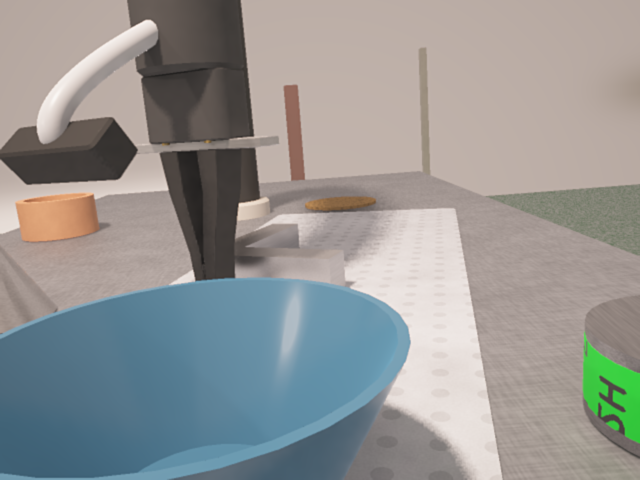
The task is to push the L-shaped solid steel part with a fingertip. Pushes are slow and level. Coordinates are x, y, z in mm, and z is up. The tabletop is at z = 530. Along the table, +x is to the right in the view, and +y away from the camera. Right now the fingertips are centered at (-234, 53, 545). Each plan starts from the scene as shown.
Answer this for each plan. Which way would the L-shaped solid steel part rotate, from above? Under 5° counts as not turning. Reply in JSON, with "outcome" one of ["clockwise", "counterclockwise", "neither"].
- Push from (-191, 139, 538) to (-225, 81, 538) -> {"outcome": "neither"}
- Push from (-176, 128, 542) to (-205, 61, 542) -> {"outcome": "clockwise"}
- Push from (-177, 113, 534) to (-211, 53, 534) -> {"outcome": "clockwise"}
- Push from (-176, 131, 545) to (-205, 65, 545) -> {"outcome": "clockwise"}
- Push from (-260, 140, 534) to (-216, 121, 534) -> {"outcome": "neither"}
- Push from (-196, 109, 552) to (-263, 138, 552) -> {"outcome": "neither"}
